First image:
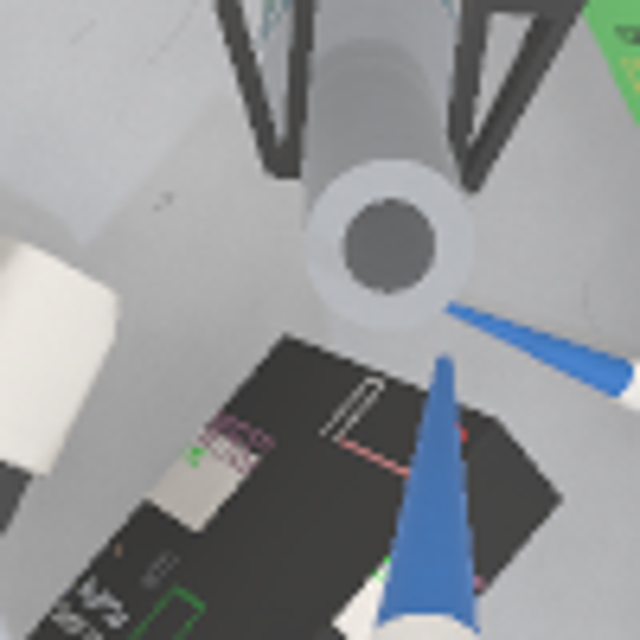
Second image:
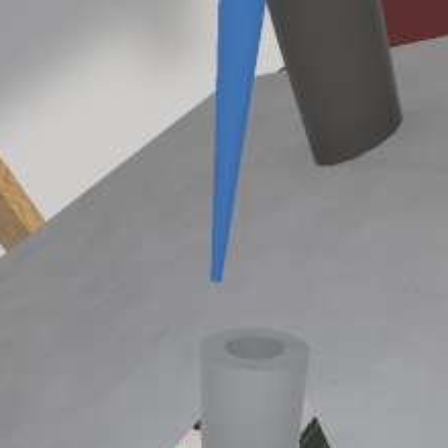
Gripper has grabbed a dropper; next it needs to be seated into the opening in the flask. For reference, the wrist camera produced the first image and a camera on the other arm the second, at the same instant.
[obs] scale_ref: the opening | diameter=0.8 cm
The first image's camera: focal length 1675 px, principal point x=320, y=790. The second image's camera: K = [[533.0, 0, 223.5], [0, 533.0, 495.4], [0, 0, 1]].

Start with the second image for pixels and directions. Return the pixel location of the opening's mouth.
x=254, y=347
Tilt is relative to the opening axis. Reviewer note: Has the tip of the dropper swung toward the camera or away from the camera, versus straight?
The tip has swung 4° toward the camera.
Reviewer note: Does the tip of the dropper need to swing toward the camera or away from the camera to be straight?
The tip needs to swing 4° away from the camera.
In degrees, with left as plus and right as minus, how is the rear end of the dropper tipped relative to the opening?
-5°
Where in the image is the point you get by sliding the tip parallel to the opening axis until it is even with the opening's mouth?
x=215, y=327
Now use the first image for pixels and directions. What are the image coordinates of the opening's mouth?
x=389, y=246
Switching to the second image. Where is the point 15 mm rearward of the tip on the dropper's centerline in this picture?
x=228, y=151
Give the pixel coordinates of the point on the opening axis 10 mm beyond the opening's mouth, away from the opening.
x=258, y=268
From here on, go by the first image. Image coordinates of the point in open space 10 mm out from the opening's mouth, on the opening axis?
x=395, y=285
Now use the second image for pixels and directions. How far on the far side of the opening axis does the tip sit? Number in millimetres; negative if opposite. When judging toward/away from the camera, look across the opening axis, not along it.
7
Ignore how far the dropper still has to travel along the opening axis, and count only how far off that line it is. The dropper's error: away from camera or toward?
Away from the camera.
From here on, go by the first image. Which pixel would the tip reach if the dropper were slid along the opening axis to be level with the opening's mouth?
x=439, y=336
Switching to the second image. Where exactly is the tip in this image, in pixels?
x=216, y=281
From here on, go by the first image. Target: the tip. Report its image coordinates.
x=444, y=362
